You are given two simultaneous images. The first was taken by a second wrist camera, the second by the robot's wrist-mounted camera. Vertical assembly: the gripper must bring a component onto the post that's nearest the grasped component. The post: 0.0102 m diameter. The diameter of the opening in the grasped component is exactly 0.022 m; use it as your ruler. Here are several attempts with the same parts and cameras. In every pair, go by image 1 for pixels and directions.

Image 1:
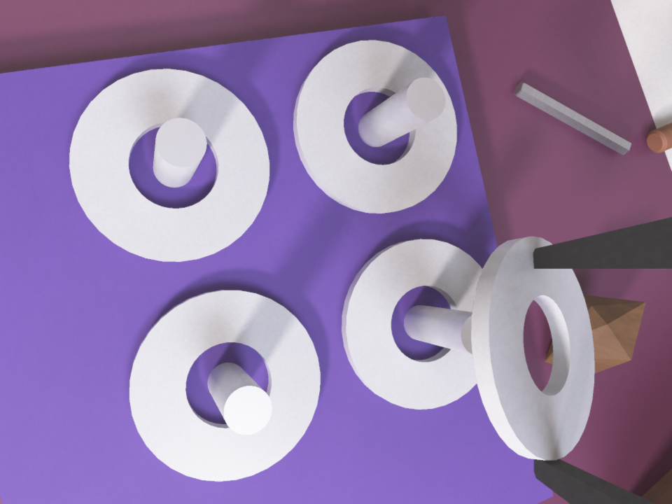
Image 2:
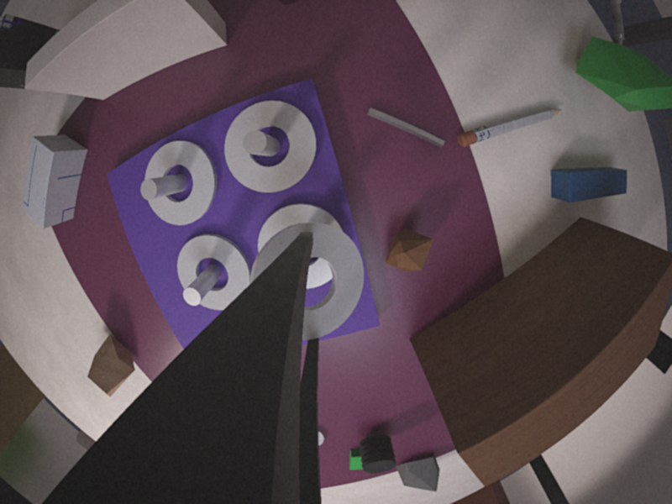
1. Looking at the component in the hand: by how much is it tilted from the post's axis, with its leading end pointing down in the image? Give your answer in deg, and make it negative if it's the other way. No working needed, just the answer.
12

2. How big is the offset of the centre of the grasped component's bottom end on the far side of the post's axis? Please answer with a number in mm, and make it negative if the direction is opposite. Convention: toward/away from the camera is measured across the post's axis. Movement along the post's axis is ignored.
6

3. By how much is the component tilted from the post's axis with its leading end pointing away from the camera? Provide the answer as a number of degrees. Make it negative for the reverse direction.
-25
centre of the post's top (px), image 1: [479, 334]

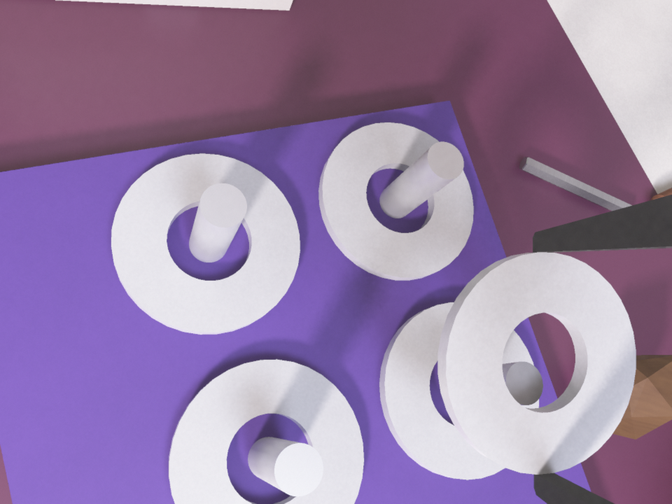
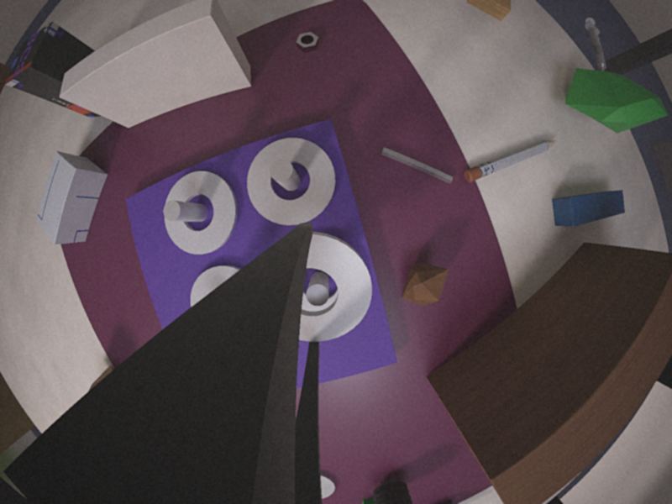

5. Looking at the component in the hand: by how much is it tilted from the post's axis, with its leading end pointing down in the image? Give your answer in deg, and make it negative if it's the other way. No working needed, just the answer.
-13

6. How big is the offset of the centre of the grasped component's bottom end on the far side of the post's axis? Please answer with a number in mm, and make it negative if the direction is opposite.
-2

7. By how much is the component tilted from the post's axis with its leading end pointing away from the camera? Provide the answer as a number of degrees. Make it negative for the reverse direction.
2
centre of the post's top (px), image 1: [524, 383]

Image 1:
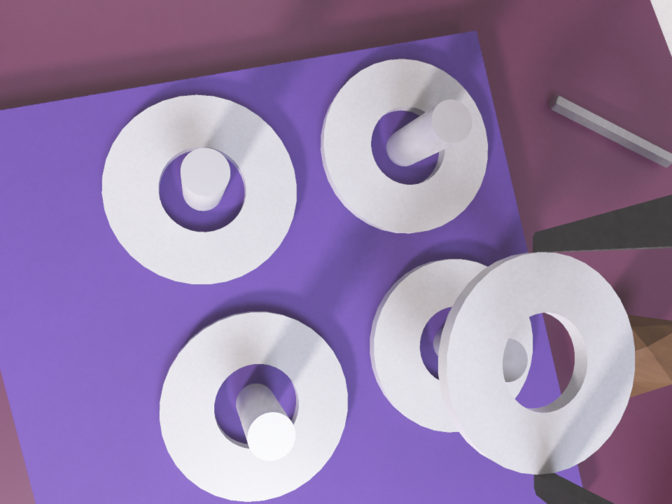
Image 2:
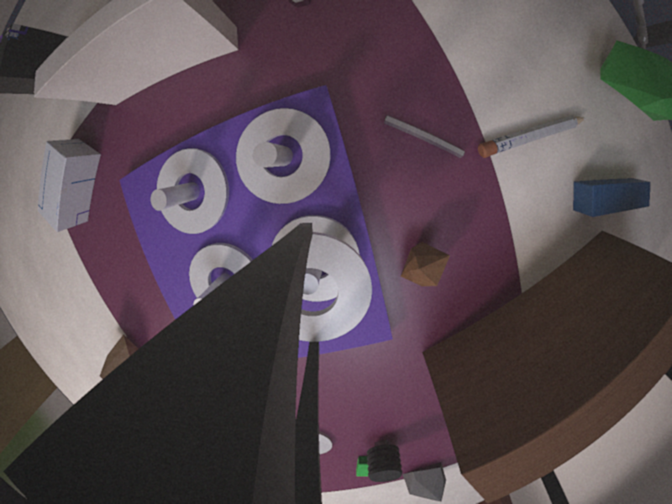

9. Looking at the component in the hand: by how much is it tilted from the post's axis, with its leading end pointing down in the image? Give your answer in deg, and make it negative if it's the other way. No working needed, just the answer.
1

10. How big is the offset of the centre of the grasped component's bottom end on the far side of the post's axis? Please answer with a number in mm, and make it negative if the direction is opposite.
3

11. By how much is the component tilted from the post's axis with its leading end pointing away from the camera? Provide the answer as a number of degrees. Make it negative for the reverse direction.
-3
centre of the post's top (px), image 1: [508, 360]

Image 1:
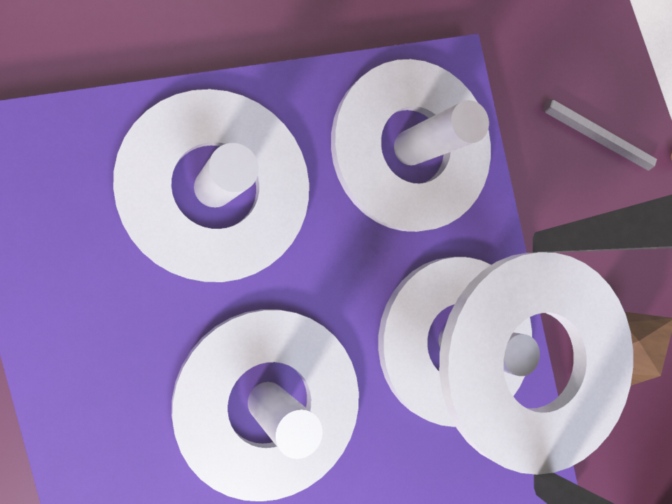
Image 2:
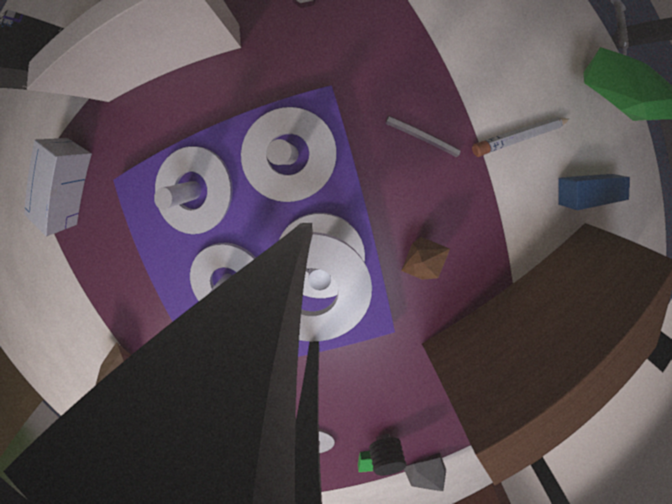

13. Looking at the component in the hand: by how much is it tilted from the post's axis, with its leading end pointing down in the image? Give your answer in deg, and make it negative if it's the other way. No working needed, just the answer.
0

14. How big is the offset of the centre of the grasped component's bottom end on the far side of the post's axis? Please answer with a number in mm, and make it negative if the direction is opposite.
-3

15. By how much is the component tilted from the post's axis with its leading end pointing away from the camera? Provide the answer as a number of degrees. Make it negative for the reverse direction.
0
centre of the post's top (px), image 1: [522, 355]
